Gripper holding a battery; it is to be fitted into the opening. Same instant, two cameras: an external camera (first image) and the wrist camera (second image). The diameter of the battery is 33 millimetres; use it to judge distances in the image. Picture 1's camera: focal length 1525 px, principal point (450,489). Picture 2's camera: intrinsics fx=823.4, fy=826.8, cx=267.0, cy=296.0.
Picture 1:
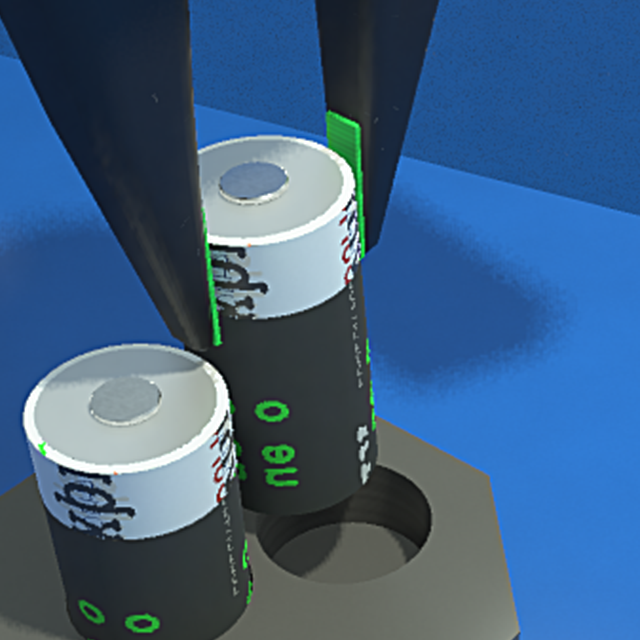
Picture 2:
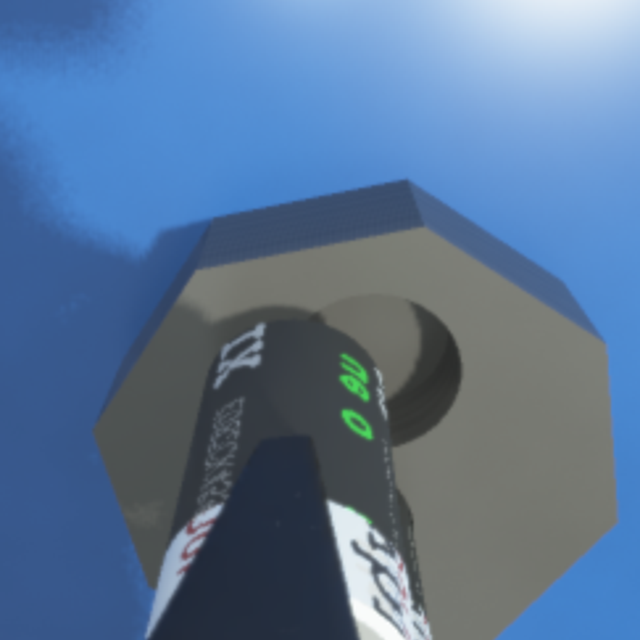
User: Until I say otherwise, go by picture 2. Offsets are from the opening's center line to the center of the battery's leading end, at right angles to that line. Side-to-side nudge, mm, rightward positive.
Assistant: 14.6 mm
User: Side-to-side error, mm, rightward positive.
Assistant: -14.6 mm
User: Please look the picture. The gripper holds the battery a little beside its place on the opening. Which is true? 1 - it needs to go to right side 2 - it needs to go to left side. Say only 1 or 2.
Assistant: 1
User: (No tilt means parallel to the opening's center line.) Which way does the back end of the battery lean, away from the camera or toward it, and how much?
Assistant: Away from the camera, 2 degrees.
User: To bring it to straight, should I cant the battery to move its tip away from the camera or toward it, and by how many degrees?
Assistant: Tip away from the camera, 2°
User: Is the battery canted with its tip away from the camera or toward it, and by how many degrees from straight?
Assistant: Tip toward the camera, 2°
